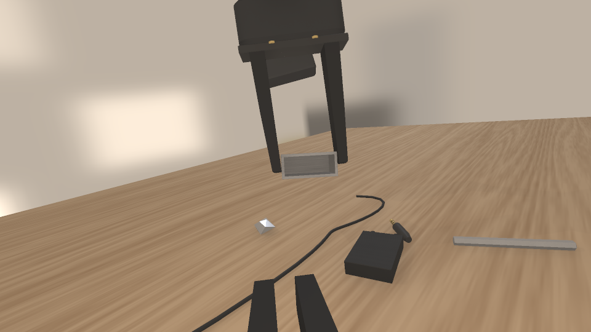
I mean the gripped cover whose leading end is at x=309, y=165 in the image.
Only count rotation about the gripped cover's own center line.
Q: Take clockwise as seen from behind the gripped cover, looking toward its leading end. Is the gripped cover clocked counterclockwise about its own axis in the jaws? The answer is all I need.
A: Yes
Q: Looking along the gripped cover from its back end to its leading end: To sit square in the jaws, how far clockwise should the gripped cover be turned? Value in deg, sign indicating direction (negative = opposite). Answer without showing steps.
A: 5
